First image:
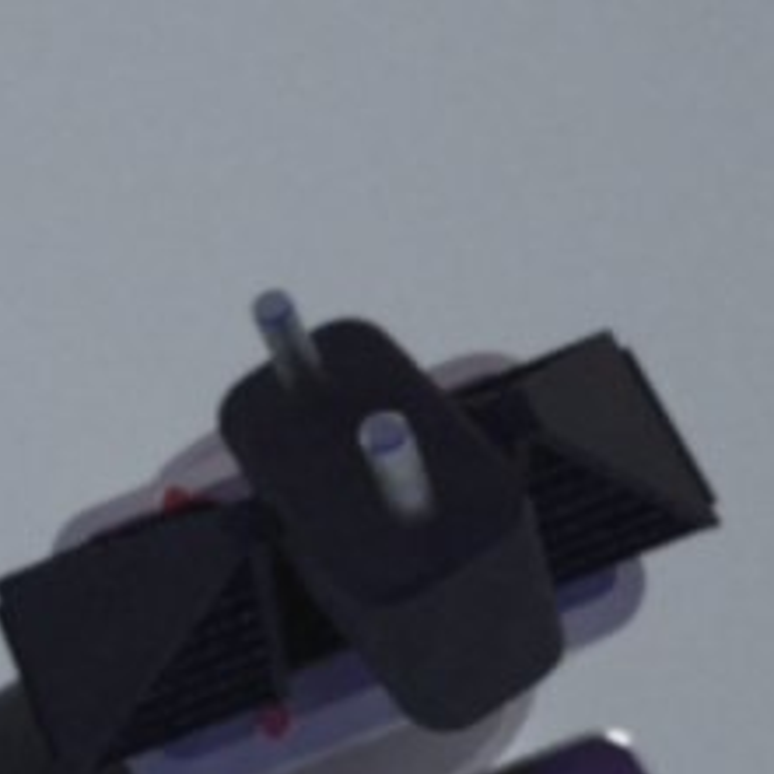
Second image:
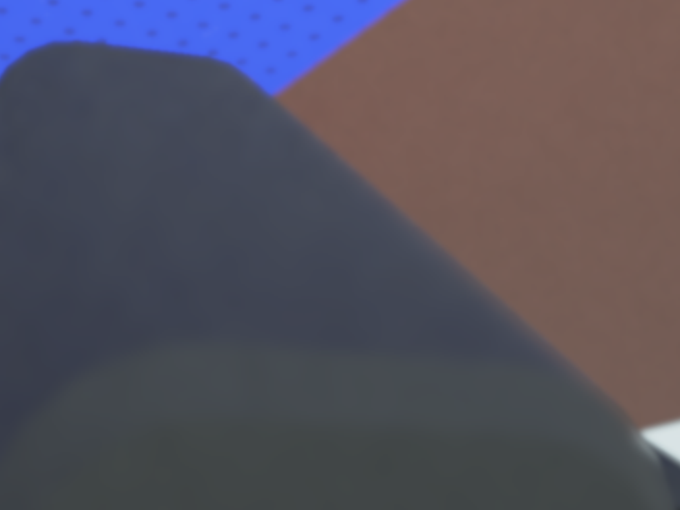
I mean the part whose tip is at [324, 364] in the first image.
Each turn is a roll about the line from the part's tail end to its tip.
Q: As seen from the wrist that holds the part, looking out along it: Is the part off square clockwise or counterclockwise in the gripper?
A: clockwise
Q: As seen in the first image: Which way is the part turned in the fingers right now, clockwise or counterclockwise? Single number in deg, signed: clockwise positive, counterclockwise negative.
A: -9
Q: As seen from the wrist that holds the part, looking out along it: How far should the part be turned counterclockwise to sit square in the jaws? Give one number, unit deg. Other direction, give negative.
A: 9
